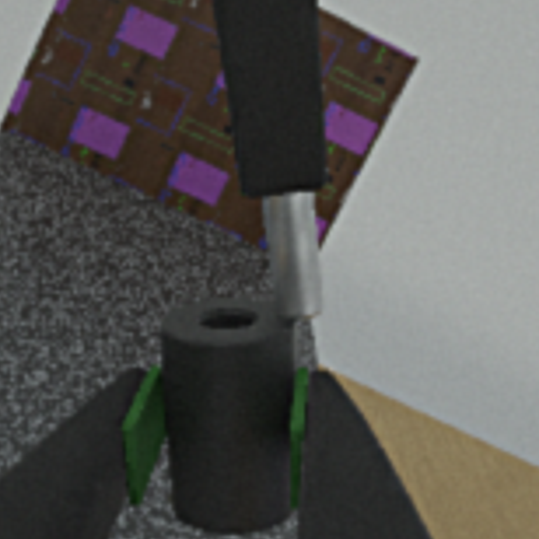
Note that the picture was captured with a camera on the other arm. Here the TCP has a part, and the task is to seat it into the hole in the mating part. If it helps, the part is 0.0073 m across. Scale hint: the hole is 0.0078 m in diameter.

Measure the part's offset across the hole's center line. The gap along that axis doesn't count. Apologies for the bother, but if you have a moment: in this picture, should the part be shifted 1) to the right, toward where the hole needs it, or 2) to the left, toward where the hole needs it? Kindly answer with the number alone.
2

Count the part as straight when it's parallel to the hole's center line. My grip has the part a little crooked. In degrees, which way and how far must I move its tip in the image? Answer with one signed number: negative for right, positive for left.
6°

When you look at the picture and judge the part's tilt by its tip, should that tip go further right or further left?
The tip should go further left.

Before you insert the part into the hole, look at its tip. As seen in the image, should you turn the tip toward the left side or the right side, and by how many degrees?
The left side, 6 degrees
